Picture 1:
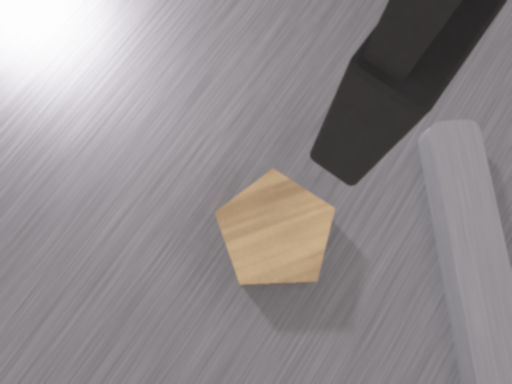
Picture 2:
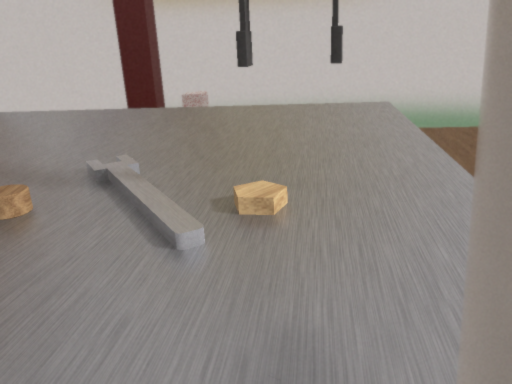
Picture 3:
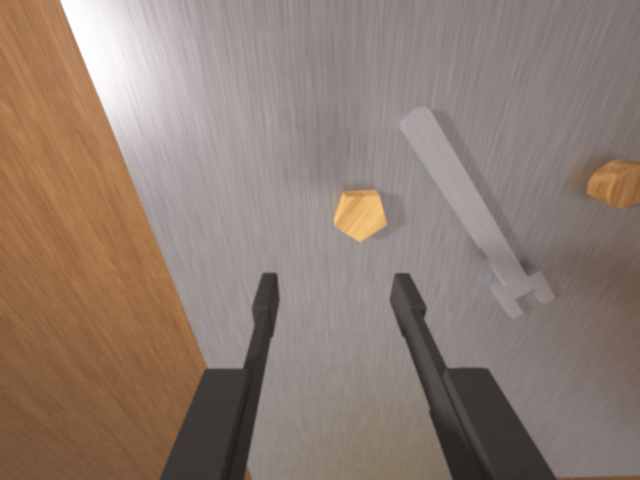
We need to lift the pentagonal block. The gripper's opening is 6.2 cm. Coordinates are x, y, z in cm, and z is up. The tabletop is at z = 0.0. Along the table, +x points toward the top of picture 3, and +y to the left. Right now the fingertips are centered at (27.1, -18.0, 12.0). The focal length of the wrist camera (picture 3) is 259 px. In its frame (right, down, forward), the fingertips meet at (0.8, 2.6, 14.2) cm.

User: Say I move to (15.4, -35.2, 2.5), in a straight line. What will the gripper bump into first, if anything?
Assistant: Nothing

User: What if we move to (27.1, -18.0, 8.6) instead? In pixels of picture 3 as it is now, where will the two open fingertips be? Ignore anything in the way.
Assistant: (285, 252) and (378, 253)

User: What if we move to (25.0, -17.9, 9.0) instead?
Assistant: (286, 282) and (376, 282)
